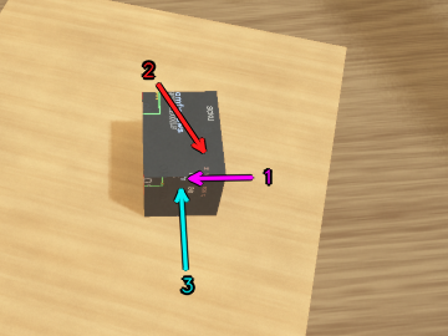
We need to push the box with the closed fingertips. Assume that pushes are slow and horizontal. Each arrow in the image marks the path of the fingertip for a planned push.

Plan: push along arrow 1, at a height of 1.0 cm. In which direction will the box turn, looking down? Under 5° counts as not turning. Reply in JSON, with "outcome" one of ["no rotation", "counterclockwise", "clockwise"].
{"outcome": "clockwise"}
